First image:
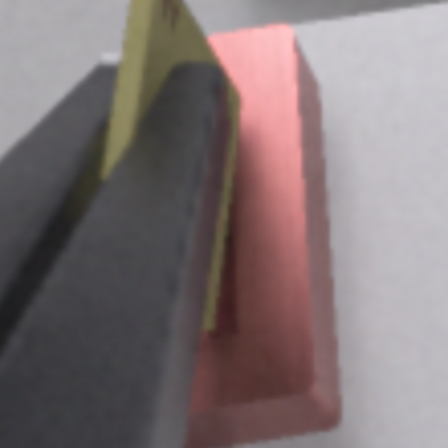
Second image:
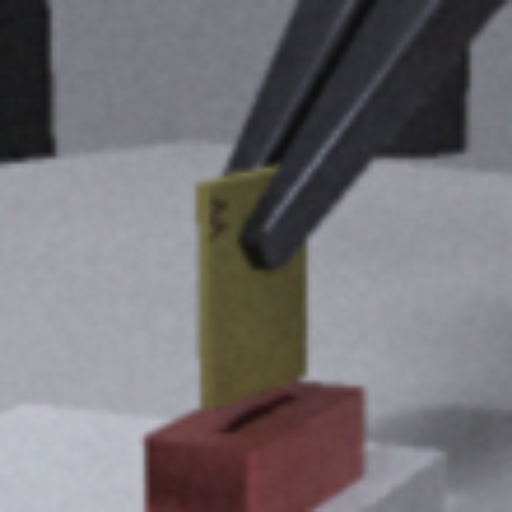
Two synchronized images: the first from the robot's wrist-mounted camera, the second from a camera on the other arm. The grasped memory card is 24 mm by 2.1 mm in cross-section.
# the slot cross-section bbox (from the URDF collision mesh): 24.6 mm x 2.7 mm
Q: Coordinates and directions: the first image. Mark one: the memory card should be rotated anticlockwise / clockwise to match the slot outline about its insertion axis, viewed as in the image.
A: anticlockwise
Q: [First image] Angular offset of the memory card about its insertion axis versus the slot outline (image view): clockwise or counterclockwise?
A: clockwise
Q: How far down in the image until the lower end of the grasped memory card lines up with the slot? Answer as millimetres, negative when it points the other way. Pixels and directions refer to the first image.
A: -0.7
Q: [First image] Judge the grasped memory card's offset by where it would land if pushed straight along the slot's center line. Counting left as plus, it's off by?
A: -1.0 mm
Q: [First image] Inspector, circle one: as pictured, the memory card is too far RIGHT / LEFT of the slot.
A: Right
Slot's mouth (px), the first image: (215,213)
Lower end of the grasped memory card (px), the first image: (217,211)
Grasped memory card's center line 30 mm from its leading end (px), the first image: (134,93)
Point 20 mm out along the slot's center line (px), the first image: (162,139)
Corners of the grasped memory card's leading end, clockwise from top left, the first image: (222,98), (243,98), (213,330), (191,330)
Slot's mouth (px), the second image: (258,411)
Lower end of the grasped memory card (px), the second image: (255,392)
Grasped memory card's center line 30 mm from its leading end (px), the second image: (253,186)
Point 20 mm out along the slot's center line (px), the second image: (256,275)
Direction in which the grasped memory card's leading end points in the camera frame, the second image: [0.05, 0.97, 0.25]
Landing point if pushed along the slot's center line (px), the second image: (255,409)
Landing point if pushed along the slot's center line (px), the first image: (224,220)
